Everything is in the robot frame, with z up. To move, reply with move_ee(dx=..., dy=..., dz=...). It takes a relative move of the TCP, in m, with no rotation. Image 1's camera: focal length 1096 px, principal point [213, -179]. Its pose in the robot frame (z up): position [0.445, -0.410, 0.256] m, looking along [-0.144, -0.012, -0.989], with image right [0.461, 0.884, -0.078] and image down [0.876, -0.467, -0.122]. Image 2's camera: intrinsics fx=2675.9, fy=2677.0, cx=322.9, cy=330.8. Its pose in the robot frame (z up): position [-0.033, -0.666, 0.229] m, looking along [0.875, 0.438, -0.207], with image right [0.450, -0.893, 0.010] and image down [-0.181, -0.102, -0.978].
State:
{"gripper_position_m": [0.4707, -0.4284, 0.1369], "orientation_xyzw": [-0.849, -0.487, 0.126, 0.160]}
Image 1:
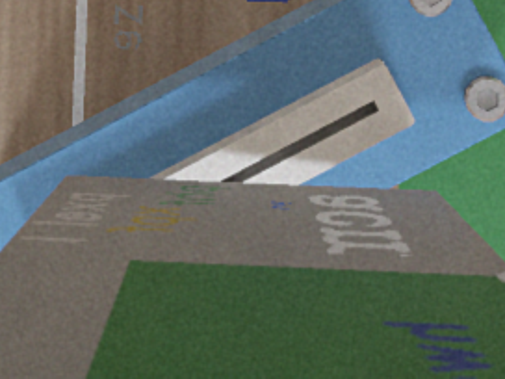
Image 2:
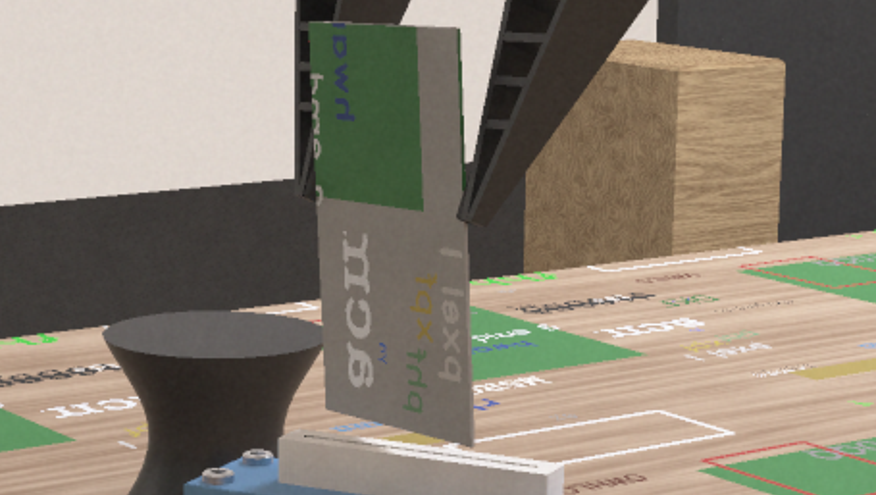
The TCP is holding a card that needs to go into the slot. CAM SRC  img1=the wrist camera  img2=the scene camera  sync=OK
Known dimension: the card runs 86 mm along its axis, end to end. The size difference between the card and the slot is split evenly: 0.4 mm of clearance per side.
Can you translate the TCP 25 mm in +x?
move_ee(dx=0.0250, dy=0.0000, dz=0.0000)
